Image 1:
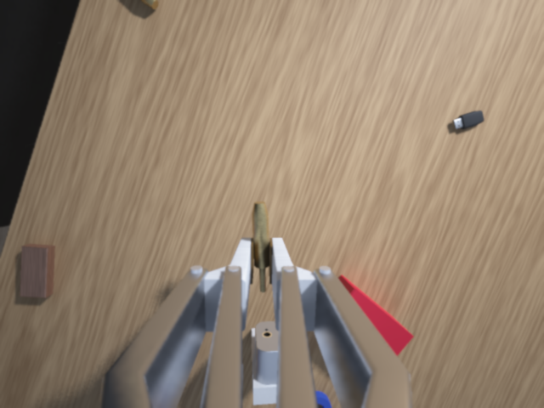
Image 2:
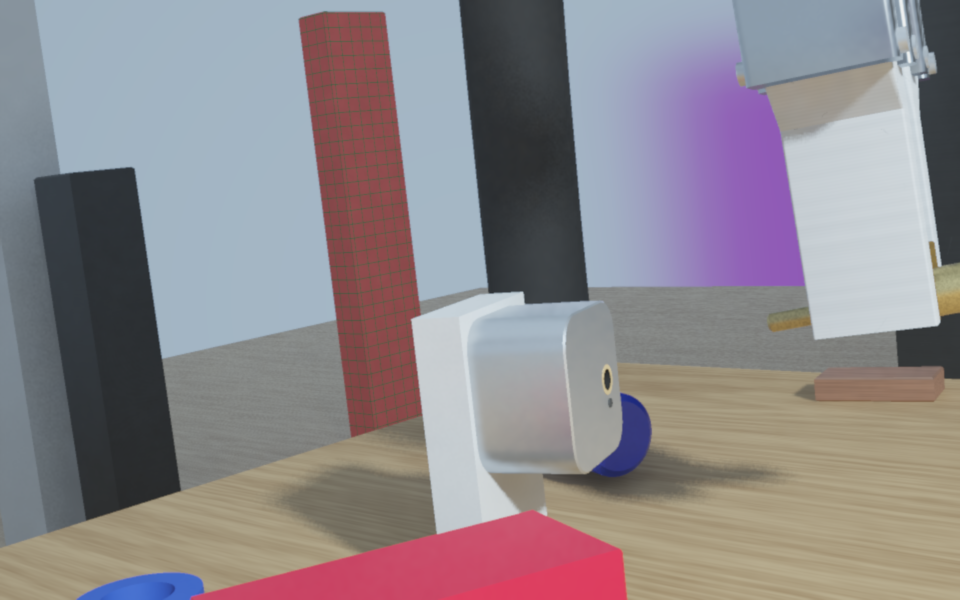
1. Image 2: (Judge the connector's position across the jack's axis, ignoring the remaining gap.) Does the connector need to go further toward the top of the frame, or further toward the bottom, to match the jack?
Further toward the bottom
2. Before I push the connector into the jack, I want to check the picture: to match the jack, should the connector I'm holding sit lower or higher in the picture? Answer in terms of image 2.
lower
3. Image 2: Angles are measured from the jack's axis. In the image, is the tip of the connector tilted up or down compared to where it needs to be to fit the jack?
down
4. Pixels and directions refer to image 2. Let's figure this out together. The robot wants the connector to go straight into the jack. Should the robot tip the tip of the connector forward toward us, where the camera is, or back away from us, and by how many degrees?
Back away from us, 1.6 degrees.
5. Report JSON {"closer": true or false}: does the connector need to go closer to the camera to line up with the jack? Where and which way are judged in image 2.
{"closer": true}
